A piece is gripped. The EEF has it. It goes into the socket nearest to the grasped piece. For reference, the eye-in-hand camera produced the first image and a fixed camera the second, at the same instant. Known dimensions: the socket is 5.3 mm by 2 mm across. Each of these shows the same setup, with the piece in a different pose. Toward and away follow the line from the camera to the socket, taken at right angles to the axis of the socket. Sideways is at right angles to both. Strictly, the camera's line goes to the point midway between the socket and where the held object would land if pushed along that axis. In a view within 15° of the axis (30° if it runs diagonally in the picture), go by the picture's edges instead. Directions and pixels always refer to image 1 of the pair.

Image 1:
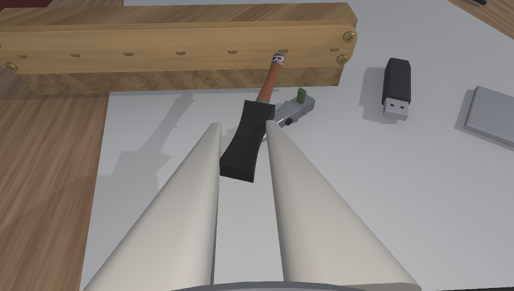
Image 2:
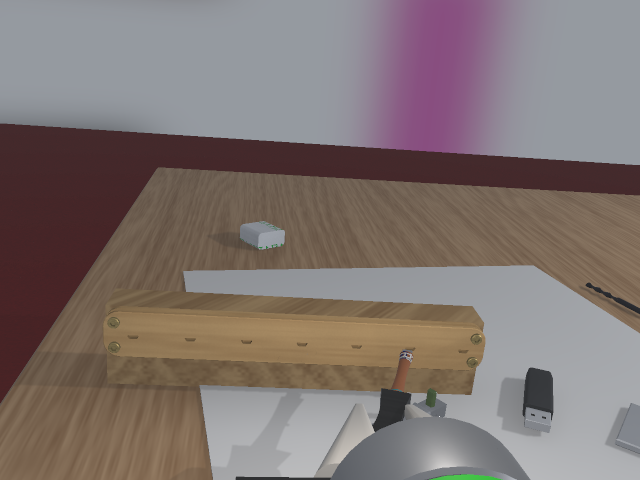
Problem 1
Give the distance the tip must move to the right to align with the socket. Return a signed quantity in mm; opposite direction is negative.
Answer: 1.6
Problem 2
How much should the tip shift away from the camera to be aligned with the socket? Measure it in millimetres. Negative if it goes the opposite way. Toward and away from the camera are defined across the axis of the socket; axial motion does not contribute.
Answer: -0.1
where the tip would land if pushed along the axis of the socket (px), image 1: (280, 52)
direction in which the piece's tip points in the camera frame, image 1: [0.26, -0.73, 0.63]

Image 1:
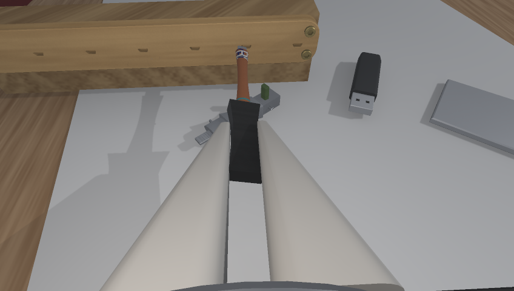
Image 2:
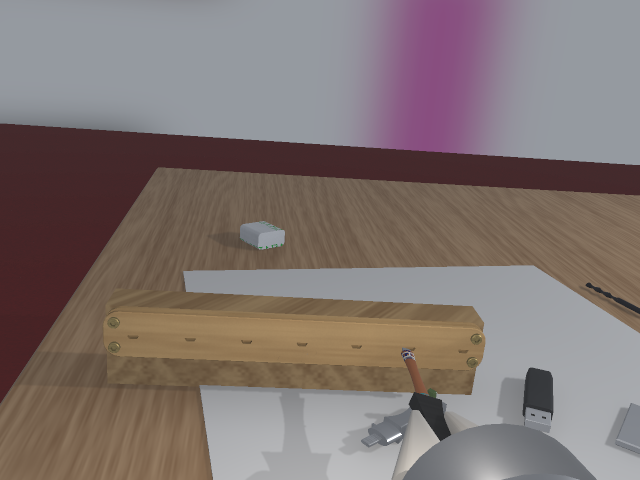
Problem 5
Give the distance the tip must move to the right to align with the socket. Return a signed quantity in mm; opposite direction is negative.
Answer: 2.5
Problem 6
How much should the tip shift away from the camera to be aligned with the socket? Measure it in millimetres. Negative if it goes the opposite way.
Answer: 0.1
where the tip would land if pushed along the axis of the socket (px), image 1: (241, 46)
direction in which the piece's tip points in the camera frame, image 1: [-0.04, -0.78, 0.62]

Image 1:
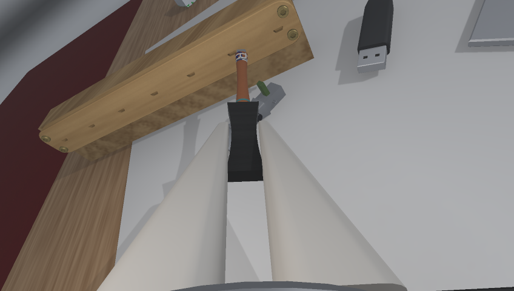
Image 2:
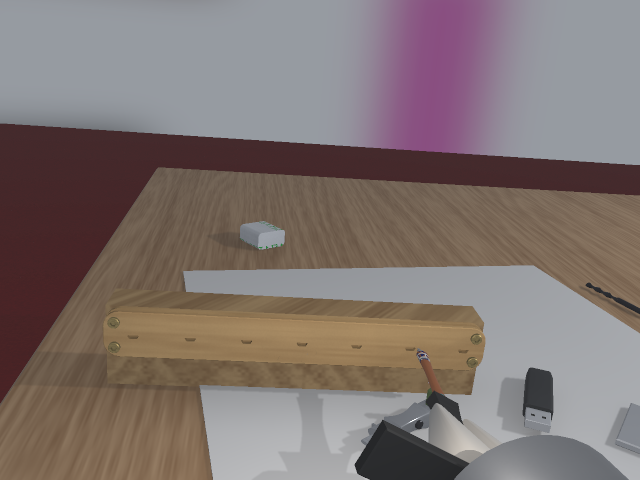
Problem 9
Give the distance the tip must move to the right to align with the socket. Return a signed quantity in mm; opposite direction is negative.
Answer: -4.8
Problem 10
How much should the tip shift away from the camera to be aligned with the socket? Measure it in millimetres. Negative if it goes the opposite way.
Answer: 2.2
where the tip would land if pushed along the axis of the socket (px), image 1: (241, 50)
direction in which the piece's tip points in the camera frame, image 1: [-0.04, -0.76, 0.65]

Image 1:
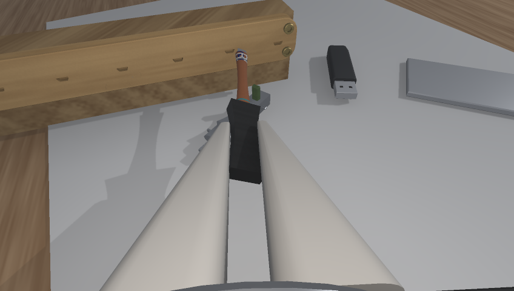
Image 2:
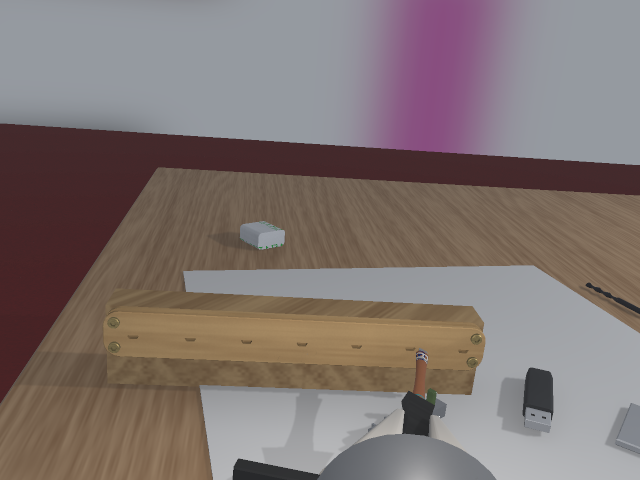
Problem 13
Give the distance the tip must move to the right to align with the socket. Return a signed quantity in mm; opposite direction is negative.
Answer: -5.7
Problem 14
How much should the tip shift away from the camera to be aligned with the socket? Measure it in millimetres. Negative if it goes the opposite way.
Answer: -2.6
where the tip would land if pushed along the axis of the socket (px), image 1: (241, 49)
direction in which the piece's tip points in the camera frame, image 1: [-0.04, -0.76, 0.65]
